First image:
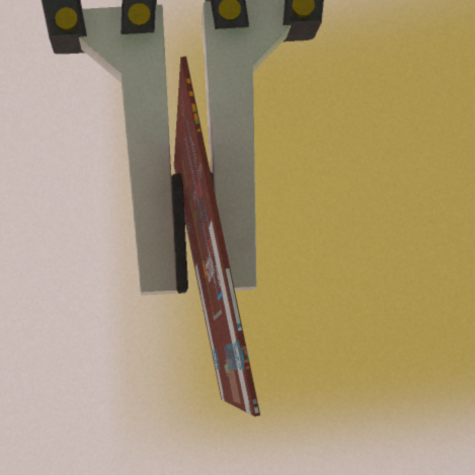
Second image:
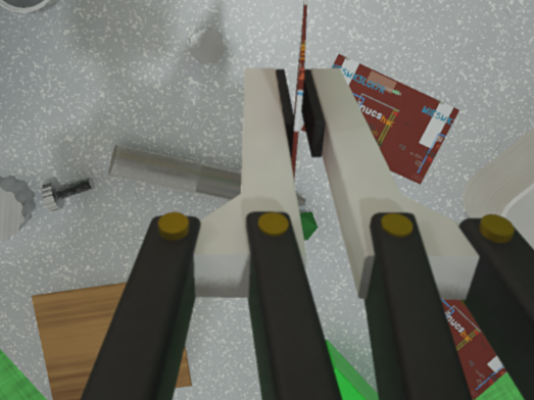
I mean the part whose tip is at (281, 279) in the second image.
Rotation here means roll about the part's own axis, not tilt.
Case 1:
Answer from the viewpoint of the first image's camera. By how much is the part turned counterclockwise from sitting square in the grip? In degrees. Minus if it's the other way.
+8
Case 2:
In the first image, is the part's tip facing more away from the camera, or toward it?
Toward
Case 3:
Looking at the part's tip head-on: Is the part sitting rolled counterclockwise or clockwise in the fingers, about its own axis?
Counterclockwise
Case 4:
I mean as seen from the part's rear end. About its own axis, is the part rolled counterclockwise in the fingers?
No
